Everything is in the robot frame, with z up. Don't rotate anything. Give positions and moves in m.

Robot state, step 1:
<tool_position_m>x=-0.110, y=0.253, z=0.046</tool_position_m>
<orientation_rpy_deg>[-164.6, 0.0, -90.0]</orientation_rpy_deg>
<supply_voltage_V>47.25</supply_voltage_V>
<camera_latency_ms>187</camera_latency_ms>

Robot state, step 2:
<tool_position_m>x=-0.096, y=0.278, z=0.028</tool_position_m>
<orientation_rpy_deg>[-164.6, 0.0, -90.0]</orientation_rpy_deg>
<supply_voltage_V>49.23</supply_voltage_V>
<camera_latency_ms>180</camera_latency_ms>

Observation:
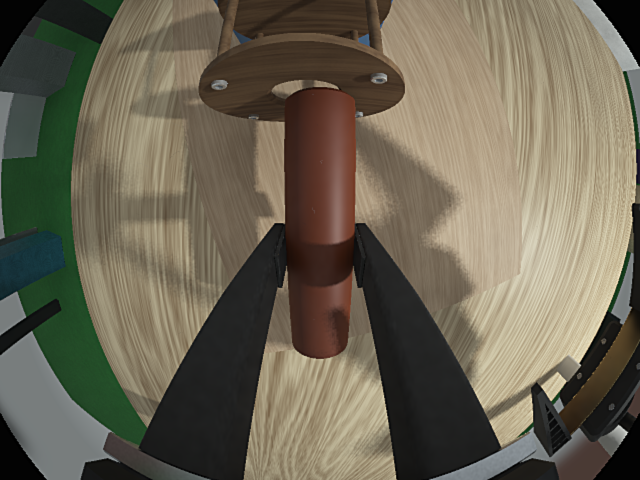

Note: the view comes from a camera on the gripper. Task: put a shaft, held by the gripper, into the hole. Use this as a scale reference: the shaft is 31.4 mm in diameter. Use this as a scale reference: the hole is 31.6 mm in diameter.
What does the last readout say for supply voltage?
49.23 V
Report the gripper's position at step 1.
x=-0.110, y=0.253, z=0.046
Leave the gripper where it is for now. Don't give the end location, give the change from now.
x=0.000, y=0.000, z=0.000
